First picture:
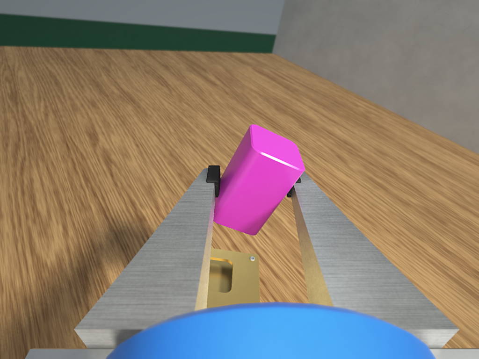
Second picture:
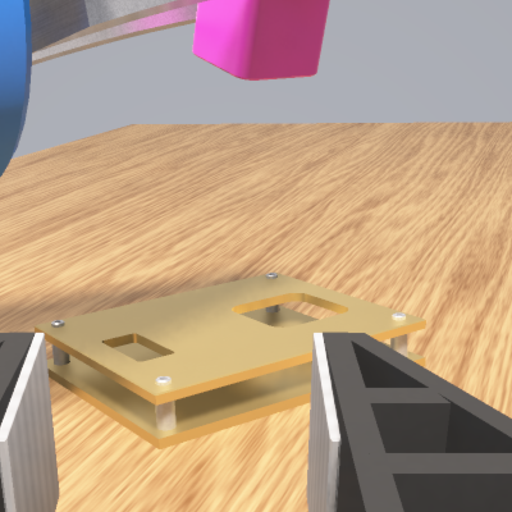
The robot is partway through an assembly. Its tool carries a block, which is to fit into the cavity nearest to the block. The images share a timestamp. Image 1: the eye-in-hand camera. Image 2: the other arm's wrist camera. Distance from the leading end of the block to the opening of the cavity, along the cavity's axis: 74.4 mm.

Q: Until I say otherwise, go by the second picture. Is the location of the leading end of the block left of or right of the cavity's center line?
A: Left

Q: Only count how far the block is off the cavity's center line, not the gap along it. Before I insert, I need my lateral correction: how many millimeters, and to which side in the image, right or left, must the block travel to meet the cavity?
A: 7.9 mm, right

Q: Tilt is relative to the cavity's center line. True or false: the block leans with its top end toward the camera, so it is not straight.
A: True

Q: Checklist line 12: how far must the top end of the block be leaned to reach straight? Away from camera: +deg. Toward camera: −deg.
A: 12°

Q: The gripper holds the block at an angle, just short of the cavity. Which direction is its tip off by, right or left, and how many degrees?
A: Left, 11 degrees

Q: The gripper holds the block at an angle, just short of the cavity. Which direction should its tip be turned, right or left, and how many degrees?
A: Right, 11 degrees

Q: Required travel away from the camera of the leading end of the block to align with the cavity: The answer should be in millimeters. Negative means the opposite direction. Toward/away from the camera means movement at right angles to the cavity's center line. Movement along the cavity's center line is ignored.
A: 9.5

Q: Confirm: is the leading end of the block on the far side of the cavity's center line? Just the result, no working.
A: No

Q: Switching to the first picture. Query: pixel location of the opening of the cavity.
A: [213, 273]

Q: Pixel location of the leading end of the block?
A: [234, 212]

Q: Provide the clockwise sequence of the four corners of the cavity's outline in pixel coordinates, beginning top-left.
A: [196, 255], [233, 260], [231, 293], [190, 288]

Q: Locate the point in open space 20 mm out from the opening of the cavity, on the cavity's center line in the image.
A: [217, 256]

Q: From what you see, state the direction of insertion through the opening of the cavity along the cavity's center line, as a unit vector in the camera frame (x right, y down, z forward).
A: [-0.18, 0.79, 0.59]

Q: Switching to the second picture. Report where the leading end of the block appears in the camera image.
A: [254, 63]

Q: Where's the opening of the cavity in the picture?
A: [289, 309]

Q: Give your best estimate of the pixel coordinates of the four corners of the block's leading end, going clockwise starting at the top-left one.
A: [188, 52], [263, 48], [320, 75], [243, 81]

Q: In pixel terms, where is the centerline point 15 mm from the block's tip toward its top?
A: [262, 9]

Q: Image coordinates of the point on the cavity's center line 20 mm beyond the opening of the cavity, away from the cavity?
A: [287, 246]

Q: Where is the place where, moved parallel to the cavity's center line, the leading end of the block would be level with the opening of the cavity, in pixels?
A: [263, 319]

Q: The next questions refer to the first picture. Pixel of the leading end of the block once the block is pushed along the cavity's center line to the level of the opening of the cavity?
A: [215, 288]
